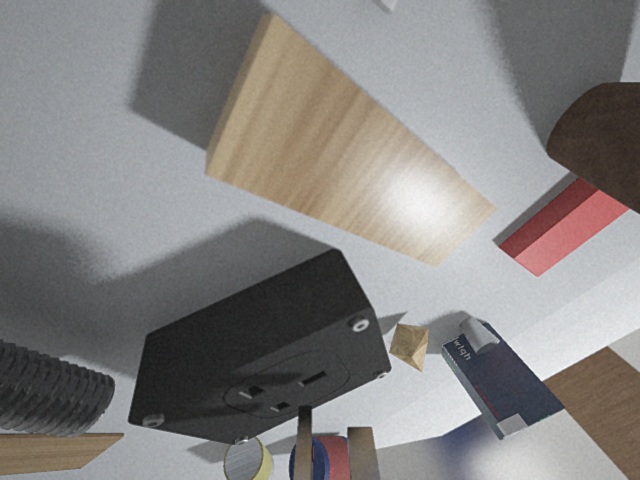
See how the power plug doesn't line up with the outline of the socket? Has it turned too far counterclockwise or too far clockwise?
clockwise

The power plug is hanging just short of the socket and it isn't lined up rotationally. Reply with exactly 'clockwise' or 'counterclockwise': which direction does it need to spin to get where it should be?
counterclockwise

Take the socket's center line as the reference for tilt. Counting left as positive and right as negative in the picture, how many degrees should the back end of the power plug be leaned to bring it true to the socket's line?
-16°

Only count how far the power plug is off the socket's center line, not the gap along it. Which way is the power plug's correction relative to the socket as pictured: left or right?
Left

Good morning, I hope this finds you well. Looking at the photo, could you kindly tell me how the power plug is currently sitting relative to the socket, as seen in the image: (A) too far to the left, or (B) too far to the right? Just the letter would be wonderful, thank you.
B

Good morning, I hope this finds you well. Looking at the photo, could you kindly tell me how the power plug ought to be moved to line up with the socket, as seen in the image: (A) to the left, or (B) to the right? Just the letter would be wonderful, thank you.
A

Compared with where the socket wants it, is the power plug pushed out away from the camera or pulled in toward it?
Pushed out

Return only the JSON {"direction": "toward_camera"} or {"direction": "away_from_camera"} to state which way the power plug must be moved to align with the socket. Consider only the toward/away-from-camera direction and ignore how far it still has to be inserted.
{"direction": "toward_camera"}

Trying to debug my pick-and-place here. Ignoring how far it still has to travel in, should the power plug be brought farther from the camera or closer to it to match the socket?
Closer

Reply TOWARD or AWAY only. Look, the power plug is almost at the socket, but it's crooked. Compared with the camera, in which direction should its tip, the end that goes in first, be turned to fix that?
TOWARD

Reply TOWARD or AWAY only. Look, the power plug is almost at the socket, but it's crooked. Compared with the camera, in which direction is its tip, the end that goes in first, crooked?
AWAY
